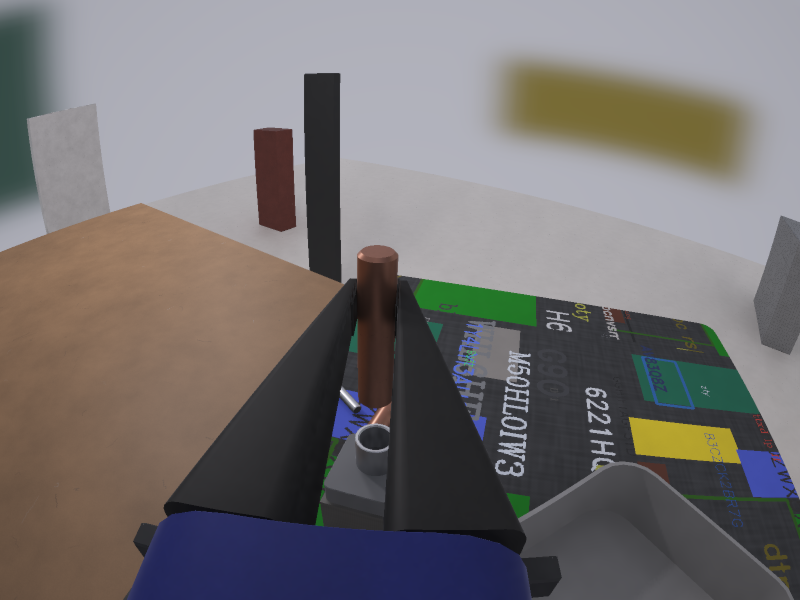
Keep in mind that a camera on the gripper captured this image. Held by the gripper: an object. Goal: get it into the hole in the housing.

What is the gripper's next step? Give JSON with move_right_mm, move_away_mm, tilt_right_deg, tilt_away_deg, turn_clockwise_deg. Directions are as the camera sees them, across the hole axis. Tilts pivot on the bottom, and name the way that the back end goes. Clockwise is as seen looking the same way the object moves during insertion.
{"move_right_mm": 0.1, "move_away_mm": -0.1, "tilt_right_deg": 0, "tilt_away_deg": 0, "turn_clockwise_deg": 0}
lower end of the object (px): [375, 399]
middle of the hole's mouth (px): [375, 437]
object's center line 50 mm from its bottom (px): [376, 299]
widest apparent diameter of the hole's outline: 32 px
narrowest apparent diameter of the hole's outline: 23 px
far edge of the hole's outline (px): [375, 426]
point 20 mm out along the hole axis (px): [375, 406]
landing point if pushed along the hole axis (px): [375, 437]
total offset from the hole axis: 0.2 mm
